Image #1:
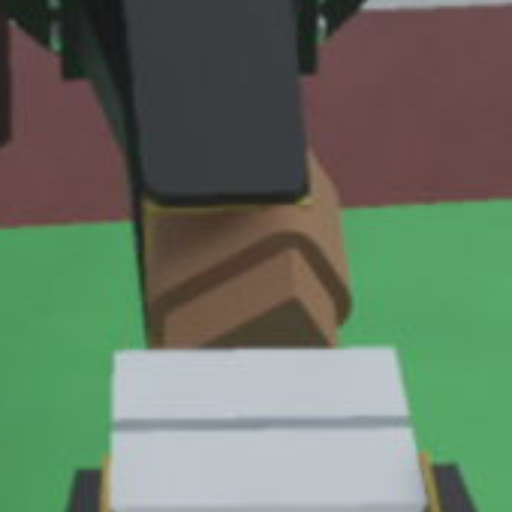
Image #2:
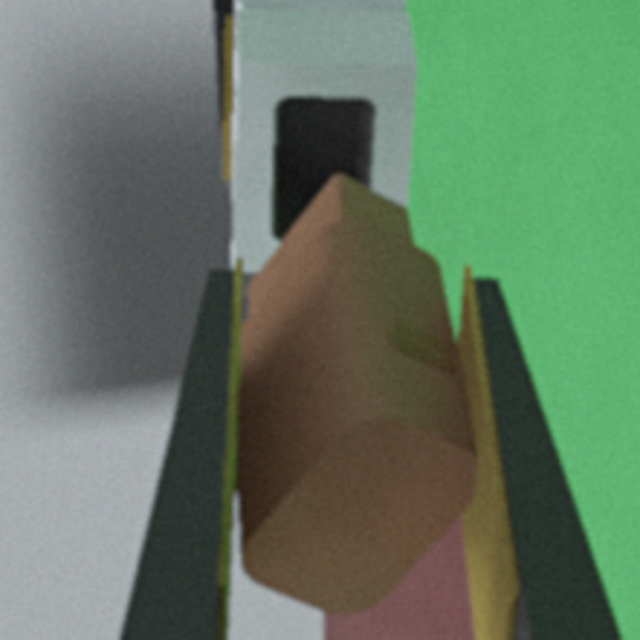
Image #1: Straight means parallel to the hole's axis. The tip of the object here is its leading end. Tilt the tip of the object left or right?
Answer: Right
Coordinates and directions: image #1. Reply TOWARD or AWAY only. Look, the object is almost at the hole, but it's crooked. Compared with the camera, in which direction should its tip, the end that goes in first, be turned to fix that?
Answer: AWAY
